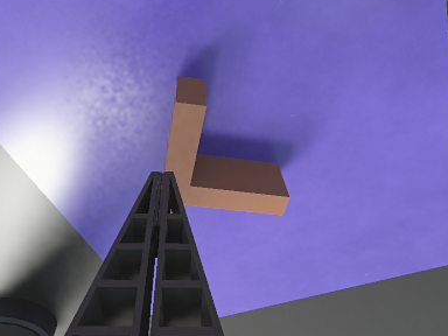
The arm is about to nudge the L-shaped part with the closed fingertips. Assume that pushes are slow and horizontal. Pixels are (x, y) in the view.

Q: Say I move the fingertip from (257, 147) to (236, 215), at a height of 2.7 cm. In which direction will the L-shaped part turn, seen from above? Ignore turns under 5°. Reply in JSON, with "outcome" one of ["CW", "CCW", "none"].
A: {"outcome": "CW"}
